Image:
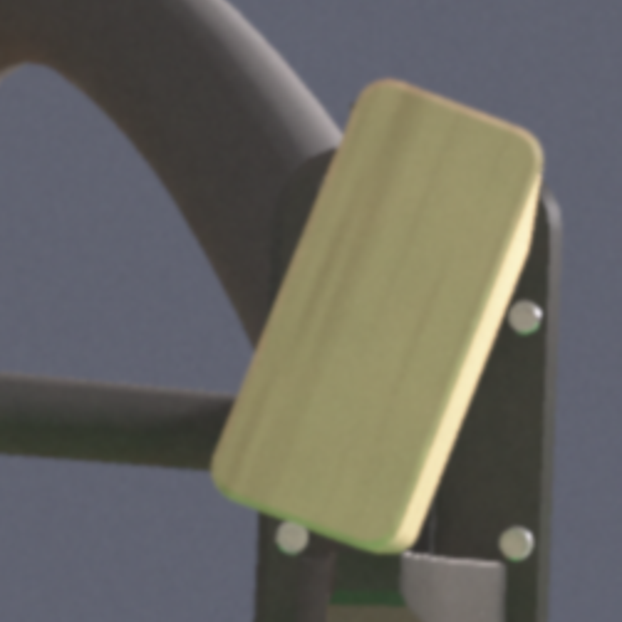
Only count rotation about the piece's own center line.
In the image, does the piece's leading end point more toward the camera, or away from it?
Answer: toward

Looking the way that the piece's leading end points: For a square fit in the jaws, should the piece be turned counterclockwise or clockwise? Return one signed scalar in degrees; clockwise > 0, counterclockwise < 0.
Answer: 18.9
